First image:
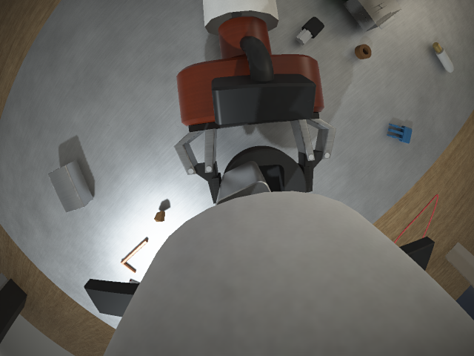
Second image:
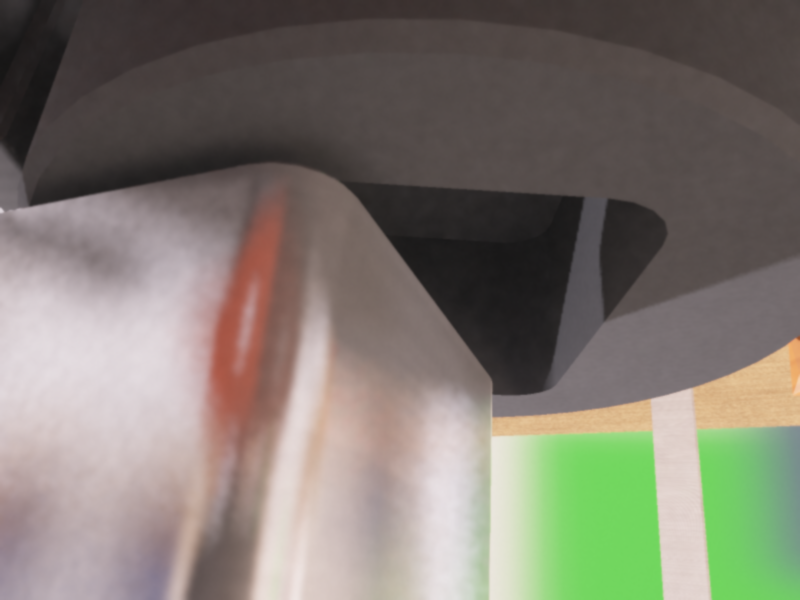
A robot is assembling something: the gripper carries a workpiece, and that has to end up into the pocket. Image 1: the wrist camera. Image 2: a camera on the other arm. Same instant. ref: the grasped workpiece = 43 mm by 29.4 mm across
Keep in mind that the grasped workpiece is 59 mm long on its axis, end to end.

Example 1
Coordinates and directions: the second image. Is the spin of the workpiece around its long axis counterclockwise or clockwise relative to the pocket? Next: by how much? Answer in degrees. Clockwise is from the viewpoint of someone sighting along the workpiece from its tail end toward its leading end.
Counterclockwise, 22 deg
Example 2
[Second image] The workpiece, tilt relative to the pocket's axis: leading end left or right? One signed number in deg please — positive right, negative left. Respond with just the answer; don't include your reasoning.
0
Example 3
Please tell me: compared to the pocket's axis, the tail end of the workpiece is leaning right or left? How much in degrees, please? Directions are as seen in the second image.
0 deg
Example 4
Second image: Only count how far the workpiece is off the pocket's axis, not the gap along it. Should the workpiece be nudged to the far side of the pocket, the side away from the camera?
Yes
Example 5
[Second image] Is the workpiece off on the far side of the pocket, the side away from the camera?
No
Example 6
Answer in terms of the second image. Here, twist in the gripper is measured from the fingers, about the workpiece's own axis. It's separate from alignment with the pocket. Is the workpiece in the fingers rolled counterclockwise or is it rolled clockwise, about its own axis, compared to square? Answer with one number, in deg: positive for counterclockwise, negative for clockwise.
20
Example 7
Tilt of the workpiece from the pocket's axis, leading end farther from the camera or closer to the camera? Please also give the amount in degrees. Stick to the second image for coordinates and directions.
Farther, 1 deg
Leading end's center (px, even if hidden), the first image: (249, 190)
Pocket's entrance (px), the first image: (265, 192)
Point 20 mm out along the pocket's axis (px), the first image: (269, 201)
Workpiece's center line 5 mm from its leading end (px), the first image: (249, 192)
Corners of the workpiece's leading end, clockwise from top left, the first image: (221, 175), (253, 159), (275, 205), (244, 219)
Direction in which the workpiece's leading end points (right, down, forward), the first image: [-0.01, -0.25, 0.97]
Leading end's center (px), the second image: (285, 319)
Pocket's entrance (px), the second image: (433, 321)
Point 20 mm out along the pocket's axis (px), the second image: (423, 542)
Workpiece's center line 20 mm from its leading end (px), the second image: (248, 557)
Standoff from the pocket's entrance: 2 mm
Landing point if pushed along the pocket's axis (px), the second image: (289, 297)
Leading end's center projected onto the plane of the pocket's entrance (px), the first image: (248, 189)
